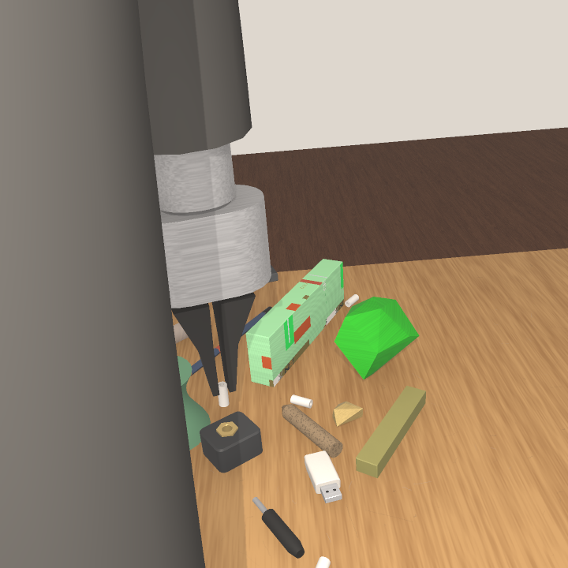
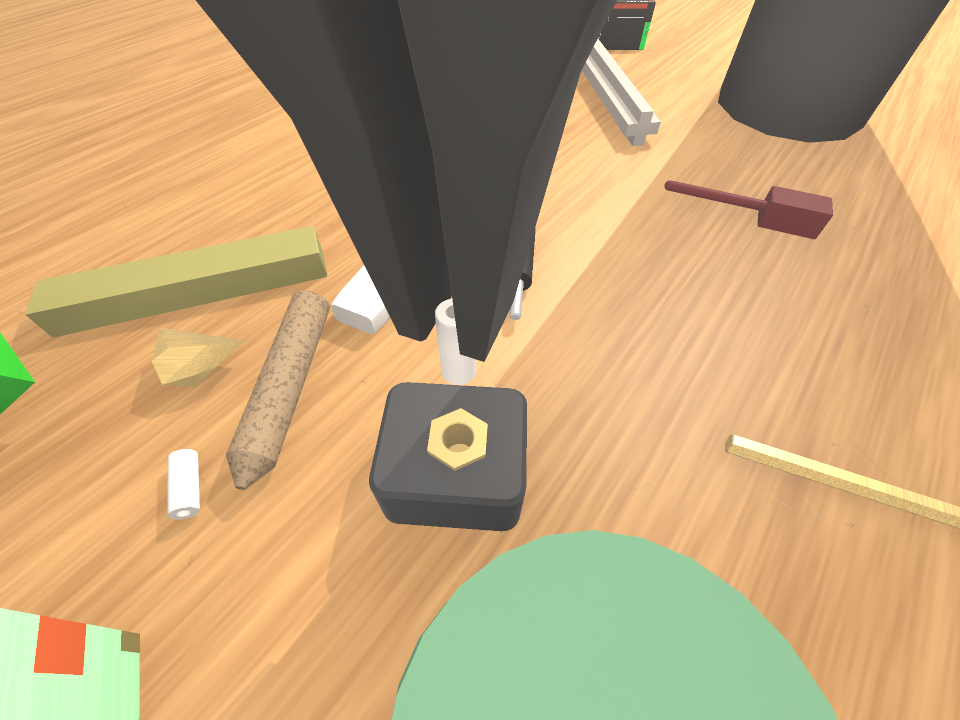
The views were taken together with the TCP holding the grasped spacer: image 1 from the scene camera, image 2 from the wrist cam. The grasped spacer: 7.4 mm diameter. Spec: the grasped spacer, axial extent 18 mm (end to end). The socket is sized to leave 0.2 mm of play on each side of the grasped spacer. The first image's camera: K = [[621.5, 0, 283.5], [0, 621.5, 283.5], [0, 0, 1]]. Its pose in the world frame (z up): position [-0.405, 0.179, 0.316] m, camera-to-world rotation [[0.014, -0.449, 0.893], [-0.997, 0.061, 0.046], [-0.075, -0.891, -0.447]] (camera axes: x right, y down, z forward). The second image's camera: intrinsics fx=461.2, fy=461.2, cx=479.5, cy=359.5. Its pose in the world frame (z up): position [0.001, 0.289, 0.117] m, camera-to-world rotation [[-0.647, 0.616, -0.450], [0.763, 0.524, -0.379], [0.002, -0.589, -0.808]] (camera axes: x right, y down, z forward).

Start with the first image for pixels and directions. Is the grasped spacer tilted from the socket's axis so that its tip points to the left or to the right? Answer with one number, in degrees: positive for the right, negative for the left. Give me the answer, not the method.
-1
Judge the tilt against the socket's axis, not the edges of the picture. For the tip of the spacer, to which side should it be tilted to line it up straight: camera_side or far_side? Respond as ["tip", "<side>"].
["tip", "camera_side"]
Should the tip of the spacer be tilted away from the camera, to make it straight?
No
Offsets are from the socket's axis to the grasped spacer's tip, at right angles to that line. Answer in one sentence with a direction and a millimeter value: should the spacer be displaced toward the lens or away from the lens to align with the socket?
It should be displaced 3 mm away from the lens.
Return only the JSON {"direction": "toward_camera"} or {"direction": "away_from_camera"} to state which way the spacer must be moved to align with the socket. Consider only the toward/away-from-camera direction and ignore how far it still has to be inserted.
{"direction": "away_from_camera"}
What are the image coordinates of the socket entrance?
[227, 428]
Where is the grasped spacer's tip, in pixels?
[224, 403]
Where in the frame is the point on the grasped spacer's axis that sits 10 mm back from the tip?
[222, 393]
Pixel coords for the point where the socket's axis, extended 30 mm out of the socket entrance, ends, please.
[222, 396]
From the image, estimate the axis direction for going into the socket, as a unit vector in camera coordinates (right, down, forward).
[0.08, 0.89, 0.45]
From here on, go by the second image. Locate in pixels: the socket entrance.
[457, 436]
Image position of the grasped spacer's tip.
[458, 370]
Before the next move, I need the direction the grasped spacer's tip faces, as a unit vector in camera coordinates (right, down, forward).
[0.00, 0.62, 0.79]
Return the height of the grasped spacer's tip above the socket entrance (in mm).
25 mm
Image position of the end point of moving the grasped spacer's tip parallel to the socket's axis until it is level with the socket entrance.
[462, 426]
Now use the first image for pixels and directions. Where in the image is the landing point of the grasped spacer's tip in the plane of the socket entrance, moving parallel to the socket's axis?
[228, 430]
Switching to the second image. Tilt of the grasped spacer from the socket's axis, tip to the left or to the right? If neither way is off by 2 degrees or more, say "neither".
neither
